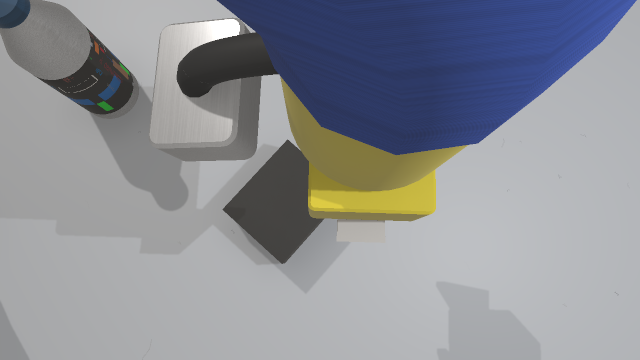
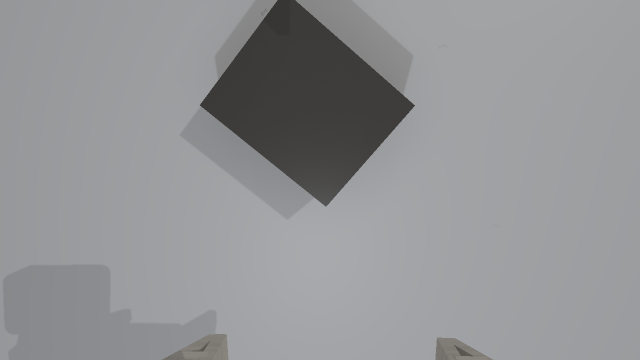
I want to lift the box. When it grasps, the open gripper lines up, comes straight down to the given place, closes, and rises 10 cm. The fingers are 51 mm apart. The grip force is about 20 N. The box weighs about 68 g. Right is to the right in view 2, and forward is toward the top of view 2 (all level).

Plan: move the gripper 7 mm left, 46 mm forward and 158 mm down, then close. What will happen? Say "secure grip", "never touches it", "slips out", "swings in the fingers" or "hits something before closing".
hits something before closing

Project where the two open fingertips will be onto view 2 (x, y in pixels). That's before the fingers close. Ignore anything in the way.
(277, 111) and (363, 111)

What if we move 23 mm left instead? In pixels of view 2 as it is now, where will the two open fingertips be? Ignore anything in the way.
(134, 345) and (339, 349)
